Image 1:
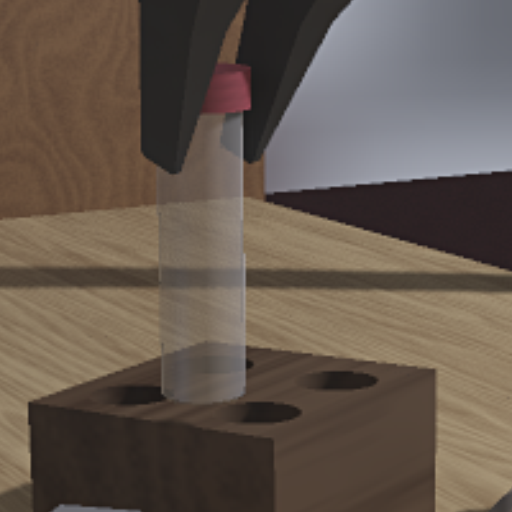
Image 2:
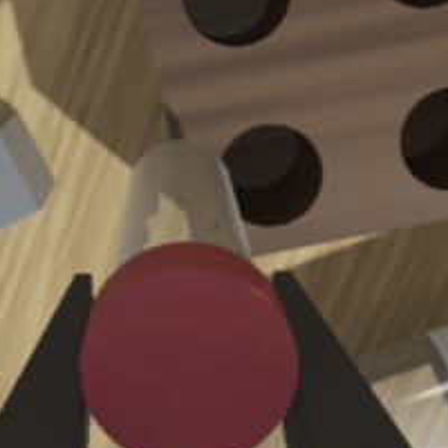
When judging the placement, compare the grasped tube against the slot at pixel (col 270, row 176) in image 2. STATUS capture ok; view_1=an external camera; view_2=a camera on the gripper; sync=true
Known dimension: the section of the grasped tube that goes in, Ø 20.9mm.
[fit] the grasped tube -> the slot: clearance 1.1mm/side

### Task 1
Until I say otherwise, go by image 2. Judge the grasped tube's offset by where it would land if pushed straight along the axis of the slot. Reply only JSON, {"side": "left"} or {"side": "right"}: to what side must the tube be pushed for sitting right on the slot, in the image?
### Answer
{"side": "right"}
